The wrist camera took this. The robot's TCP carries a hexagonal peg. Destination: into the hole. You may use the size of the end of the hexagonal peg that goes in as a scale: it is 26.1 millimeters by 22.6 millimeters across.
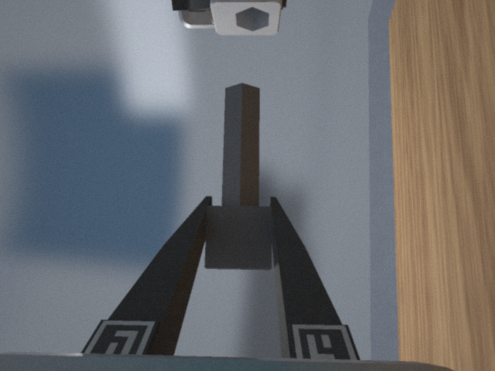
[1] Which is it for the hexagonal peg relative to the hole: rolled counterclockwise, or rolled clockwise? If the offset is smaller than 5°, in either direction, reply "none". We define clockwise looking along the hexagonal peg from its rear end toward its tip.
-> none
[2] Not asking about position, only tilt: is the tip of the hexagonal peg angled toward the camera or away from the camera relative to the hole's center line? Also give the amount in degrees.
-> Away, 5°
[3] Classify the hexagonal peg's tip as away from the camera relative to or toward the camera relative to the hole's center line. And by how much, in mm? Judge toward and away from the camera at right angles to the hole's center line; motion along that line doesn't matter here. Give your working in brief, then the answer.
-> Tip at (242, 92), hole at (252, 19)
Gap along the axis ≈ 54.2 mm
Pushed straight in, it lands at (244, 17)
Its miss has a component of 2.3 px toward the camera
Scale that way ≈ 0.93 px/mm
Offset = 2.3 / 0.93 = 2.5 mm
Answer: Toward, 2.5 mm
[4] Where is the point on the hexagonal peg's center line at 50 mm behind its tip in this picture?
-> (241, 164)
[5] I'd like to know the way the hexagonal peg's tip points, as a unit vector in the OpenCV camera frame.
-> [0.01, -0.98, 0.20]
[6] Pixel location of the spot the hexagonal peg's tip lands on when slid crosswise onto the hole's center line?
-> (251, 94)
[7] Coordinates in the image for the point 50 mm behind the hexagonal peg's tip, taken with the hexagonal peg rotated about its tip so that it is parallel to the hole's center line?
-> (241, 166)
